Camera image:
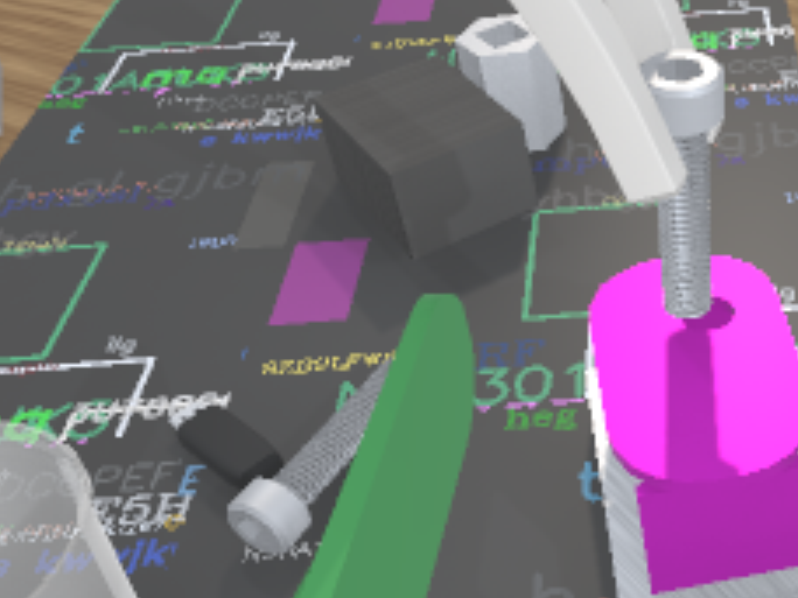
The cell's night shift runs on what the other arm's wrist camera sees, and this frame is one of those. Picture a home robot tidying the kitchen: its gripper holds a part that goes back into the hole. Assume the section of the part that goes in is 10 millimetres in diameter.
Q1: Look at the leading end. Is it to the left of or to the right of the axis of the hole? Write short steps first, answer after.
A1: Leading end at (687, 304), hole at (707, 313)
Gap along the axis ≈ 4.7 mm
Pushed straight in, it lands at (689, 321)
Its miss has a component of 19.1 px to the left
Scale that way ≈ 4.91 px/mm
Offset = 19.1 / 4.91 = 3.9 mm
So: Left
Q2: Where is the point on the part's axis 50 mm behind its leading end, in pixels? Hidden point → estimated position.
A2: (680, 85)
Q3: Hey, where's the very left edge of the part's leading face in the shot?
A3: (663, 305)
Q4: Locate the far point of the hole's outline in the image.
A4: (705, 296)
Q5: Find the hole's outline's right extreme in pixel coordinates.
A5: (734, 310)
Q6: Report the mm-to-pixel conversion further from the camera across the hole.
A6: 3.1
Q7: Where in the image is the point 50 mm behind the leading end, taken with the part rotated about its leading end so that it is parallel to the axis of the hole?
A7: (665, 83)
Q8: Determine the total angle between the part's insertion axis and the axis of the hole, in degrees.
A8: 3°
